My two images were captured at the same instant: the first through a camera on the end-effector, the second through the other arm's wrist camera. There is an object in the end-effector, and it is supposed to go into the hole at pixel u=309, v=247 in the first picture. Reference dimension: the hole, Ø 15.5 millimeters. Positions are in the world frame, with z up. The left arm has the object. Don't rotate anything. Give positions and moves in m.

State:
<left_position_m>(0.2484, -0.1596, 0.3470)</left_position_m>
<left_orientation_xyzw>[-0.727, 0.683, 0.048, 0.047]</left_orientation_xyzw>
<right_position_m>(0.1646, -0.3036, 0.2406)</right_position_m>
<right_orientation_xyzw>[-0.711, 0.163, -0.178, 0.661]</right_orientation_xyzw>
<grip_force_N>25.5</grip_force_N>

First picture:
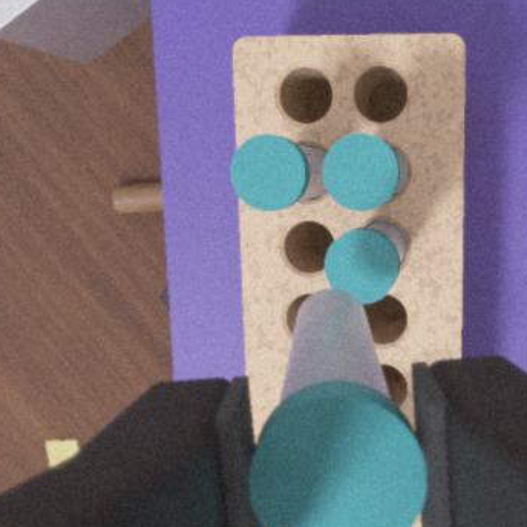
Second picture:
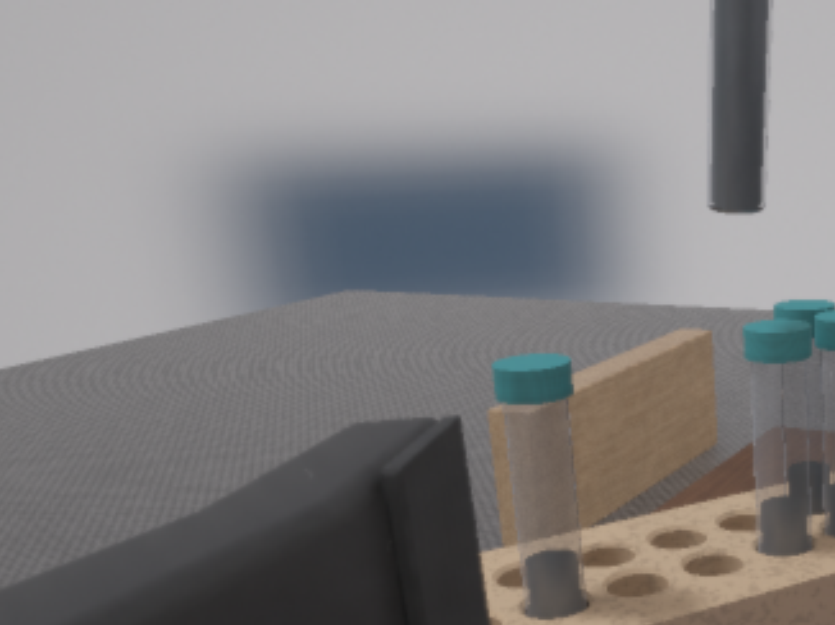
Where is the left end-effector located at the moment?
(0.2484, -0.1596, 0.3470)
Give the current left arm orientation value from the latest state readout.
[-0.727, 0.683, 0.048, 0.047]
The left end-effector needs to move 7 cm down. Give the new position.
(0.2484, -0.1596, 0.2770)
